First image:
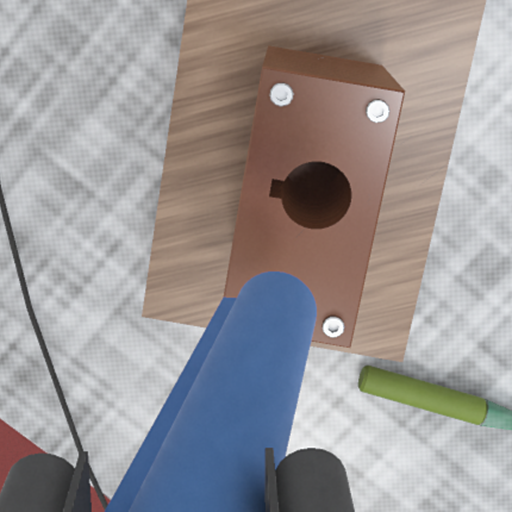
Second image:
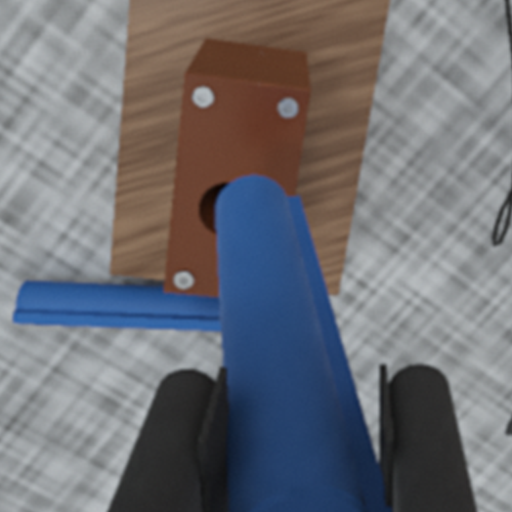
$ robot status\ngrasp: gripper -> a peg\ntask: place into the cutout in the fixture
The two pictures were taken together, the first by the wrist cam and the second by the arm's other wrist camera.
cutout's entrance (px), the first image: (316, 195)
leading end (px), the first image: (276, 309)
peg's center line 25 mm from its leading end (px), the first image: (258, 359)
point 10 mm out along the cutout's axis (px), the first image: (317, 207)
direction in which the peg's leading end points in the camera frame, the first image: [0.16, -0.19, 0.97]
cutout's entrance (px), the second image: (228, 209)
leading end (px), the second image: (252, 207)
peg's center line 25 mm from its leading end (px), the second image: (260, 262)
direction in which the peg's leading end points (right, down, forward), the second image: [-0.21, -0.33, 0.92]
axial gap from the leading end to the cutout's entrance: 33 mm
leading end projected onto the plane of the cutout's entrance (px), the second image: (258, 158)
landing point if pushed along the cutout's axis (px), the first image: (278, 254)
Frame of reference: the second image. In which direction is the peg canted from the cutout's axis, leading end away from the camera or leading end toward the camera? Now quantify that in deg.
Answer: 1° toward
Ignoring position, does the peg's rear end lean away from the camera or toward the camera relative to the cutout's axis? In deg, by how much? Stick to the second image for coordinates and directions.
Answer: 1° away
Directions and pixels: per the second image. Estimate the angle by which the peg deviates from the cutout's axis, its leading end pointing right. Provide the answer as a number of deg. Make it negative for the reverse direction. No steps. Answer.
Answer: -7
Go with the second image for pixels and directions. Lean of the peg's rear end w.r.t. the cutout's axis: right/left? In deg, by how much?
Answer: 7° right
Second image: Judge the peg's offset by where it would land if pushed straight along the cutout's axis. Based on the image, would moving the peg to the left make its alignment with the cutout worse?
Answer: No
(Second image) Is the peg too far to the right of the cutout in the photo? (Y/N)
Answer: Y
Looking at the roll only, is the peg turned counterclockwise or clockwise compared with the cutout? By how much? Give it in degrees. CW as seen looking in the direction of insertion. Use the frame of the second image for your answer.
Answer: 10° counterclockwise
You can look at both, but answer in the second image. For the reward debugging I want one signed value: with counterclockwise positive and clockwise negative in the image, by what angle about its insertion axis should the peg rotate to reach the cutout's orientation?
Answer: -10°
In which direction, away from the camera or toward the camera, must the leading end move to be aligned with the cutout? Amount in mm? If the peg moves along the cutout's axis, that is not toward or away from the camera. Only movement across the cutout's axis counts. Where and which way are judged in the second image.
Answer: 16 mm away
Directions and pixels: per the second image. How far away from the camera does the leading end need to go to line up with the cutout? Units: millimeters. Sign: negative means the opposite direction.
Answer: 16
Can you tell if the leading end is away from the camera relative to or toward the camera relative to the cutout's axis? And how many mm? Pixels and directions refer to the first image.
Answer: 15 mm away
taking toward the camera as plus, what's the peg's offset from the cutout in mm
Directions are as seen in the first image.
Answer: -15 mm
